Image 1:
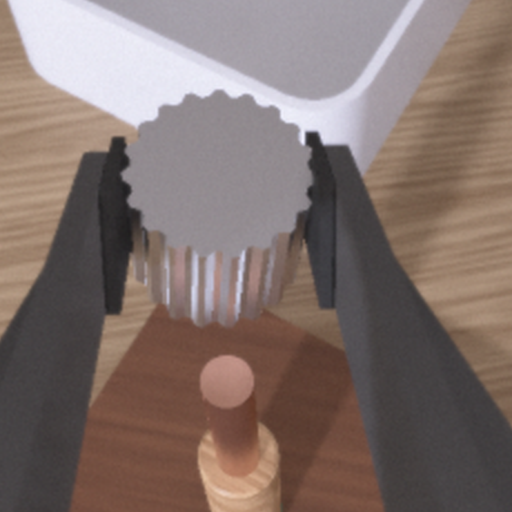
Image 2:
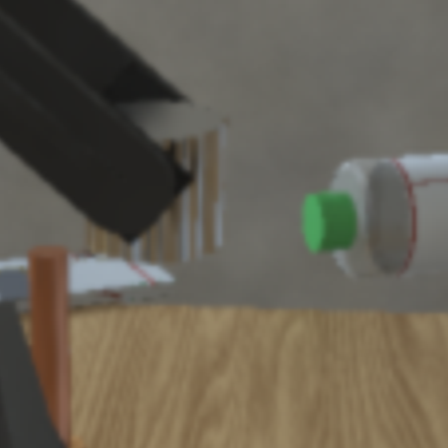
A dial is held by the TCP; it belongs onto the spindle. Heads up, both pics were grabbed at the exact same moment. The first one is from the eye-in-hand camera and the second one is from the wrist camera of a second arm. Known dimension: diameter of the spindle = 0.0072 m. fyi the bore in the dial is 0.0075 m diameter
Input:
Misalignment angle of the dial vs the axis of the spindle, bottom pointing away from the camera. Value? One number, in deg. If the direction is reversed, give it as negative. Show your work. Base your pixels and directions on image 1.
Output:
If it were straight, the dial would be seen about 25° from end-on
It's seen about 26° from end-on
Its tail end leans 26 - 25 = 1° further from the camera, so its bottom points nearer to the camera
Answer: -1
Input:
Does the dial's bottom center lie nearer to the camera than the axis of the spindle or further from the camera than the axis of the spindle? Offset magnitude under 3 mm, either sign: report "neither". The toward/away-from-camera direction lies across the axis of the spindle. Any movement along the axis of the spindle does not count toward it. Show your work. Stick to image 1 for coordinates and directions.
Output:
Image 1: bottom at (214, 248), spindle at (226, 381)
Image 2: bottom at (152, 239), spindle at (48, 251)
Let g be the gap along the axis, d the offset away from image 1's camera, and s the offset to the right in image 1
s ≈ 1.0 mm
In image 1 it looks 18.1 mm out along the axis: 0.32 g + 0.95 d - 0.01 s = 18.1
In image 2 it looks 1.6 mm out along the axis: 0.96 g - 0.05 d - 0.28 s = 1.6
Solving: g = 2.9 mm, d = 18.1 mm
Answer: Further
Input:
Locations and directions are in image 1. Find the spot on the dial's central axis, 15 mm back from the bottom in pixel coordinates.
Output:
(217, 195)
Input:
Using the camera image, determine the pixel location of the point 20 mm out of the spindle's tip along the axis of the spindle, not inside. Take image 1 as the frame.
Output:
(218, 326)
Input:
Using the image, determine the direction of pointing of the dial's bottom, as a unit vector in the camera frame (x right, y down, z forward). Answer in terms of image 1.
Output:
[-0.01, 0.51, 0.86]
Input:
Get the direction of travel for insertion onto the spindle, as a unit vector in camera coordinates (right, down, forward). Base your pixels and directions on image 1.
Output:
[0.08, 0.49, 0.87]
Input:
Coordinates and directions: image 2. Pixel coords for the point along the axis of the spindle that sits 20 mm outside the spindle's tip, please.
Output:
(46, 139)
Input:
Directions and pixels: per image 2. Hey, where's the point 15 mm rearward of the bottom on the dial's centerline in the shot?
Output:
(153, 155)
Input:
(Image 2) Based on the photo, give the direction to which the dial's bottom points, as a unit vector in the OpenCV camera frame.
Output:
[0.07, 0.91, 0.41]
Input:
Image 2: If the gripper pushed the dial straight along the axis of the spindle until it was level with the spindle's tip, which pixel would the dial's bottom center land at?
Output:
(152, 255)
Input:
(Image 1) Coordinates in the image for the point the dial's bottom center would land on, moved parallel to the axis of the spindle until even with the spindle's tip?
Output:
(216, 256)
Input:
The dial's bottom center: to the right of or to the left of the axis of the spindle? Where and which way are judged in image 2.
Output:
Right
